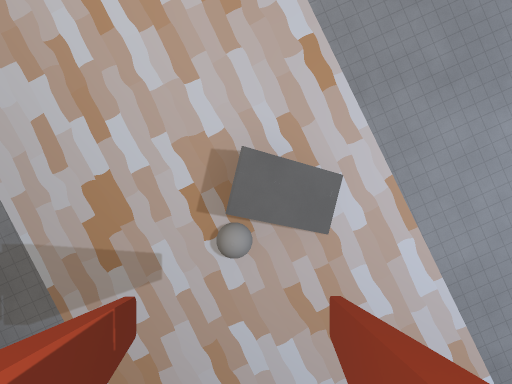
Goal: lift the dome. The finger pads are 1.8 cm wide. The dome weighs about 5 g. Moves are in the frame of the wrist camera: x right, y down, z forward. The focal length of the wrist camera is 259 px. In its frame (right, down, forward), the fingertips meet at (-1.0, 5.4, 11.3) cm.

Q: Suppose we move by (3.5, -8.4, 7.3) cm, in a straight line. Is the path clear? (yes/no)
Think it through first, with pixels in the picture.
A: Path of the gripper's tip: (232, 315) to (291, 150)
Height above the table: 11.5 cm to 4.0 cm
Nothing is in the way.
Answer: yes
